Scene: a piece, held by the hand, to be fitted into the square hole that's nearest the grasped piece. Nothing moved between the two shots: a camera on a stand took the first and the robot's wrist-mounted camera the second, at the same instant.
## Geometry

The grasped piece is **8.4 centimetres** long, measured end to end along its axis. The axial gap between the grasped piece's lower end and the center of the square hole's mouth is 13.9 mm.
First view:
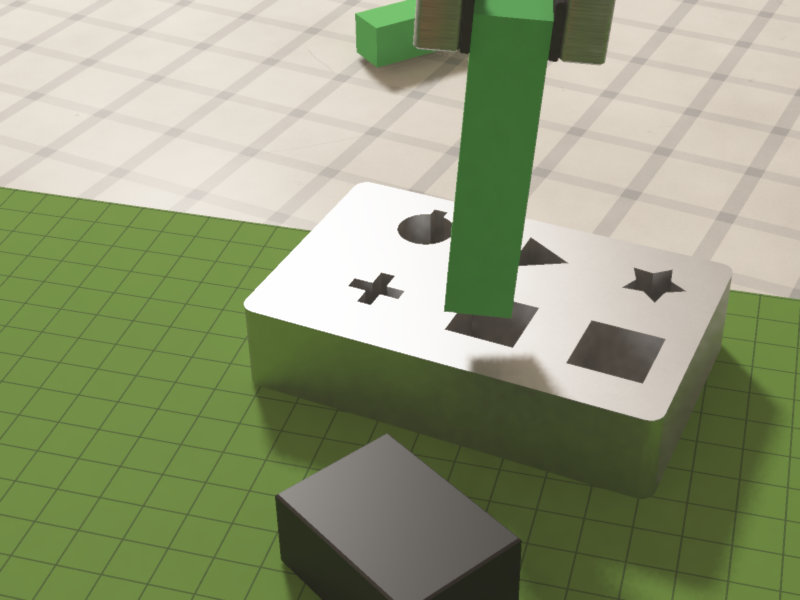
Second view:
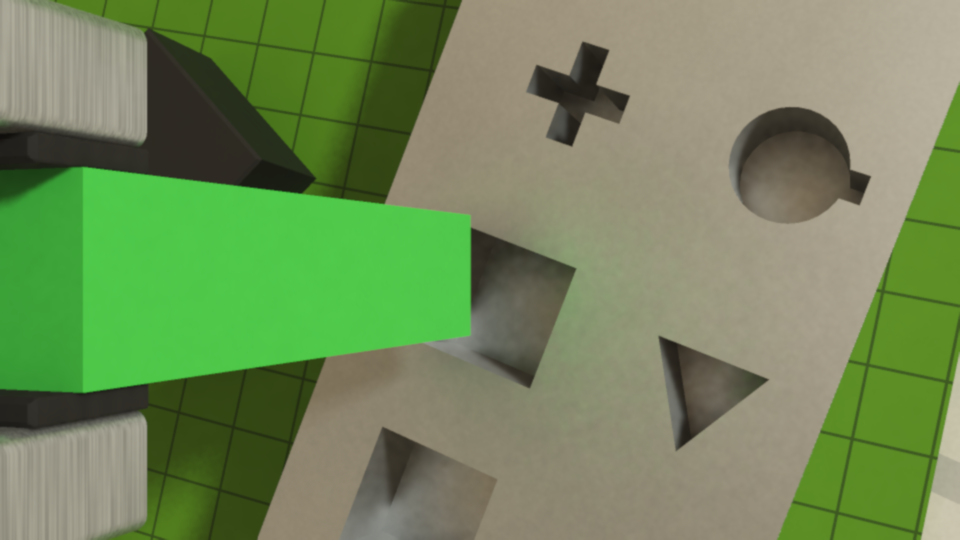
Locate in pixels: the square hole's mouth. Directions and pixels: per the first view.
[492, 318]
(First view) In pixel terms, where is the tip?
[478, 294]
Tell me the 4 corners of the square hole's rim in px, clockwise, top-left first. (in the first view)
[472, 290], [539, 307], [513, 348], [444, 329]
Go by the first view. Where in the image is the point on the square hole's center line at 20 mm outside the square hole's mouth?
[494, 257]
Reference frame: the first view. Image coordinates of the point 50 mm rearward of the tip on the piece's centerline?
[498, 129]
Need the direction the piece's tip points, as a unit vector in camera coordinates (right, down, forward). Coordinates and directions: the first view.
[-0.06, 0.78, 0.63]
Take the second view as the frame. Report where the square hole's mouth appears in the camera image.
[495, 305]
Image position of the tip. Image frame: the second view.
[415, 275]
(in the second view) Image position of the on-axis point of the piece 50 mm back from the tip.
[227, 277]
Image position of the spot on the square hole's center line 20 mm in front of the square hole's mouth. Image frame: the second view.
[454, 298]
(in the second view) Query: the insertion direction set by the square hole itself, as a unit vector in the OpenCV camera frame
[0.30, 0.08, 0.95]
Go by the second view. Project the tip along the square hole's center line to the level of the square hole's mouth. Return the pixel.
[446, 281]
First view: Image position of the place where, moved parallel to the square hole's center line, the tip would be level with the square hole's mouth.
[477, 336]
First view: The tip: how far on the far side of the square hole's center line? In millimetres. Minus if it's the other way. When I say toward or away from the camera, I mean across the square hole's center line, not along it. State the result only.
-8.2
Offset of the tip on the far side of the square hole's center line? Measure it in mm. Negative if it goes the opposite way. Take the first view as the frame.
-8.2
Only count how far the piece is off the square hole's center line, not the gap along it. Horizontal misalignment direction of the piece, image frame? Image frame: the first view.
left
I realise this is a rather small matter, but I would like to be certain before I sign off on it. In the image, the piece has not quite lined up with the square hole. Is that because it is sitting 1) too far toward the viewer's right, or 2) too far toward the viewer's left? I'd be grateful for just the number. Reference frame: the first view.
2
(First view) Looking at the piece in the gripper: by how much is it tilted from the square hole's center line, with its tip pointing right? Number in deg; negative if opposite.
-4
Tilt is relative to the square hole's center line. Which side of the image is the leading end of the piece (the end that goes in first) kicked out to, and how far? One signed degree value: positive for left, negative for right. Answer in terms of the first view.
4°
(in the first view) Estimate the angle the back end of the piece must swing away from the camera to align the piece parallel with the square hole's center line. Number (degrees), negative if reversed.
3
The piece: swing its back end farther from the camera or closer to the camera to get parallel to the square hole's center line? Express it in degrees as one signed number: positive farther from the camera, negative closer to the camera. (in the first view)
3
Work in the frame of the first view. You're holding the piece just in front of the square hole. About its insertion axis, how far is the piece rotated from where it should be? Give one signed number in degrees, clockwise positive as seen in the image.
-21°
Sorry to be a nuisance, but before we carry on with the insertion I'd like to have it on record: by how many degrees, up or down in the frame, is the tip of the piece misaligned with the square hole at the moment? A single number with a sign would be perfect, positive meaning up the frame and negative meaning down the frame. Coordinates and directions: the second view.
+5°
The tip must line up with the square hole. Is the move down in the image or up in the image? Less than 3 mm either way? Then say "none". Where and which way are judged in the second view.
none
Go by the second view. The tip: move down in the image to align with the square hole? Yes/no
yes
